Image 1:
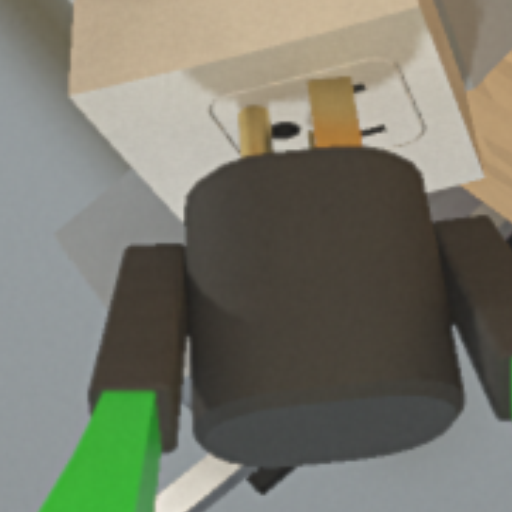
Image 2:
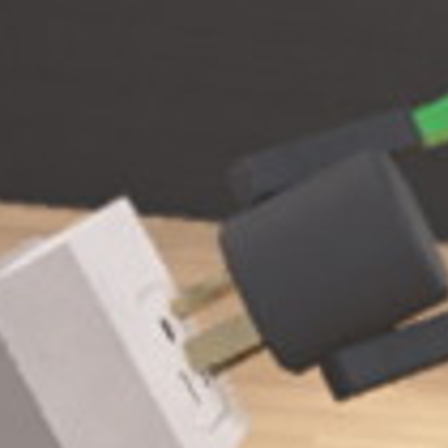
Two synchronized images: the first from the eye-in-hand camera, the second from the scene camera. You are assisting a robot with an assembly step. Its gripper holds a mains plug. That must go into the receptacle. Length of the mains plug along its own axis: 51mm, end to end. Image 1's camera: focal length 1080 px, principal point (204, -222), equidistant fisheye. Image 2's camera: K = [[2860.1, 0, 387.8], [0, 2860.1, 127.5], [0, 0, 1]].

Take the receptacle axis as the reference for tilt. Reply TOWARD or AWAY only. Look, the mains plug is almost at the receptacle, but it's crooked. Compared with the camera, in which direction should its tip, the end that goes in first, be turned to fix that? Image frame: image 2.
AWAY
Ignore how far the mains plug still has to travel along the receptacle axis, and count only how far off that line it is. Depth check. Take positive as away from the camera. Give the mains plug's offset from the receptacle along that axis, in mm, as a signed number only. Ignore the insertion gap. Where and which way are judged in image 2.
+6
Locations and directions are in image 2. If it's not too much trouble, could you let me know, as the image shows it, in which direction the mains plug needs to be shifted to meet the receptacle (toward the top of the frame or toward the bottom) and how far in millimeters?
Toward the bottom of the frame, 3 mm
